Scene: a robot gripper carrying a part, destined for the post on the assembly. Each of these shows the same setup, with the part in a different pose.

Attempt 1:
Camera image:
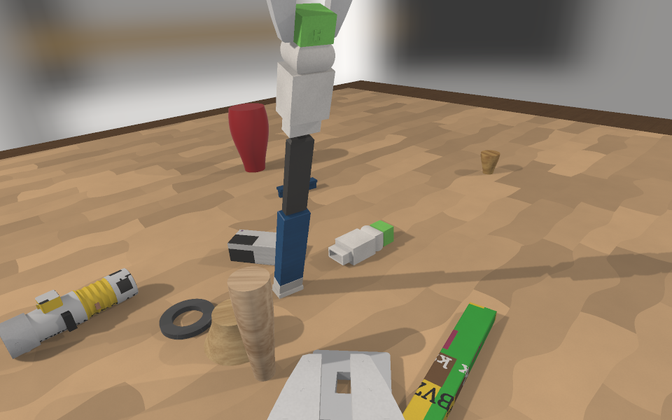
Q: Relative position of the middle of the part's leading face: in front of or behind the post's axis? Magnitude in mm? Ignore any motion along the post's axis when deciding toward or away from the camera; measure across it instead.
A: 0 mm
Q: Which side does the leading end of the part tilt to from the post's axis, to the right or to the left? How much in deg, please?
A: 0°
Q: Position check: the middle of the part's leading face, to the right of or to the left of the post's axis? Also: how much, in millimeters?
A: 0 mm
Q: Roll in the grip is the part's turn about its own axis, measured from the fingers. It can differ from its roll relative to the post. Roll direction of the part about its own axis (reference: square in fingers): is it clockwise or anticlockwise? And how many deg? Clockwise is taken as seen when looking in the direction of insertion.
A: 0°
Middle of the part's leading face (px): [301, 130]
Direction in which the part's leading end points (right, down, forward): [-0.13, 0.73, 0.67]

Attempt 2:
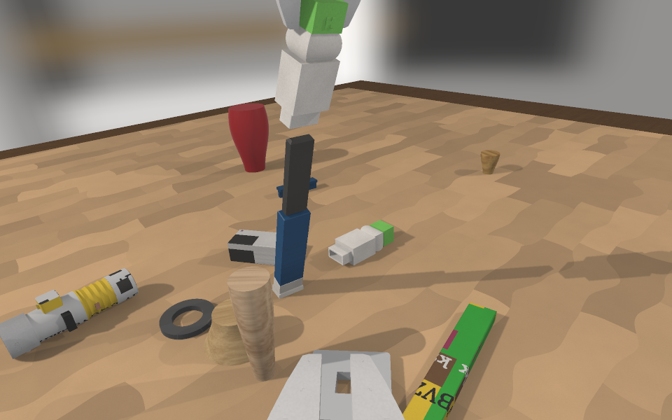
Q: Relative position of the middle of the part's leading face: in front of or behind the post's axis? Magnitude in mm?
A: In front, 1 mm
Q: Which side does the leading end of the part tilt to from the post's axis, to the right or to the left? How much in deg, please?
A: Left, 5°
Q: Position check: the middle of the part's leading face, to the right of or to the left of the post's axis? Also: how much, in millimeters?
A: Left, 2 mm
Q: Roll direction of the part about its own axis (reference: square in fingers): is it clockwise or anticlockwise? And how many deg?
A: Anticlockwise, 13°
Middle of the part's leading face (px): [298, 122]
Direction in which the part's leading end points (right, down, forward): [-0.22, 0.75, 0.63]

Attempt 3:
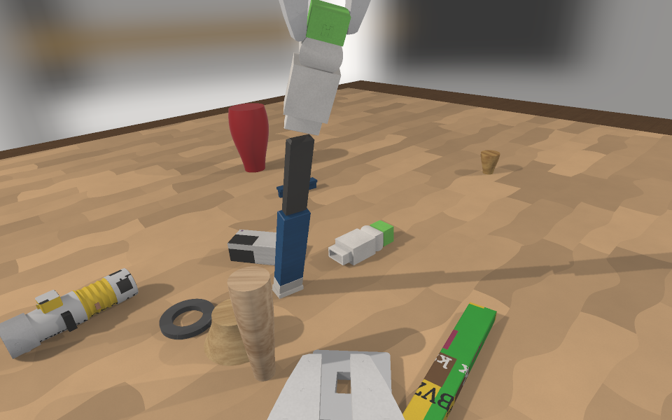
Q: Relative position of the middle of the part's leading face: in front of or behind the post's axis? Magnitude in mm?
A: 0 mm
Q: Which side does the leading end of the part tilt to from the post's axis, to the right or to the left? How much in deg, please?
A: Left, 8°
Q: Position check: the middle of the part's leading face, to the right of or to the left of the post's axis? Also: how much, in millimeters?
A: 0 mm
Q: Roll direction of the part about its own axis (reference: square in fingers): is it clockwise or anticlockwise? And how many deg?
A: Clockwise, 28°
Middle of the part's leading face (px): [301, 128]
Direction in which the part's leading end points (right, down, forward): [-0.26, 0.75, 0.61]

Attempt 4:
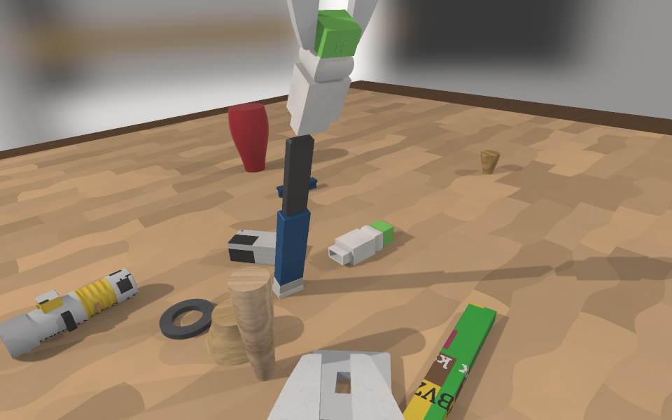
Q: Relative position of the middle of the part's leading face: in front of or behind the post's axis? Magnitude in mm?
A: Behind, 2 mm
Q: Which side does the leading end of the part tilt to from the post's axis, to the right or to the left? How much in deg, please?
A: Left, 7°
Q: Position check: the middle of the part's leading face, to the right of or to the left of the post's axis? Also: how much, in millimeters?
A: Right, 4 mm
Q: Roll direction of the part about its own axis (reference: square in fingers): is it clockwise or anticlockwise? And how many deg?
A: 0°
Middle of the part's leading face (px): [308, 127]
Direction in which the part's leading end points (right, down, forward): [-0.24, 0.59, 0.77]

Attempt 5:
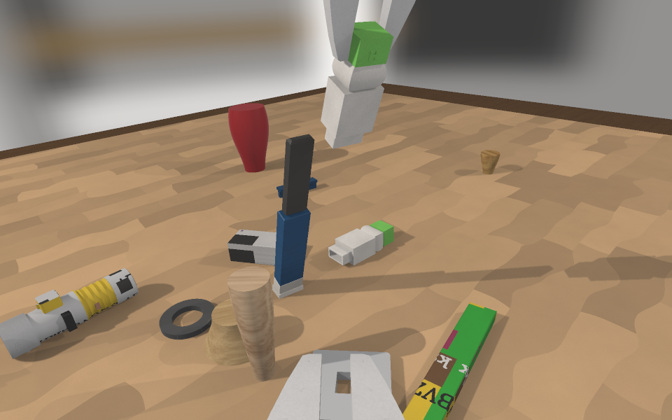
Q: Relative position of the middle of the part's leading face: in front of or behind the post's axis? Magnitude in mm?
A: Behind, 2 mm
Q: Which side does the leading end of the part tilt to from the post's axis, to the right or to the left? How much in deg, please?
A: Left, 2°
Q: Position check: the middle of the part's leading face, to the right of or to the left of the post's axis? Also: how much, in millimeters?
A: Right, 25 mm
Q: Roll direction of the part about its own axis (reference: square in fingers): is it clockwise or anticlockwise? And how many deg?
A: Clockwise, 2°
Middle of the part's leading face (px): [343, 140]
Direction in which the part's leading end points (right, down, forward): [-0.17, 0.67, 0.72]

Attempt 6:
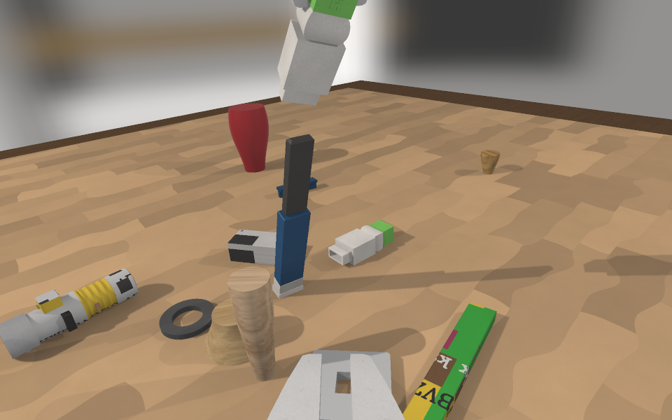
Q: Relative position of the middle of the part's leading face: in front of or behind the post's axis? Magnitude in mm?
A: Behind, 2 mm
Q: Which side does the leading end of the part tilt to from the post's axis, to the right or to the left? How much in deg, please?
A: Left, 12°
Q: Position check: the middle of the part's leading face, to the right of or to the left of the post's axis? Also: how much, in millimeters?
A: Left, 4 mm
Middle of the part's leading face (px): [297, 97]
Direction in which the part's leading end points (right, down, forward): [-0.34, 0.60, 0.72]
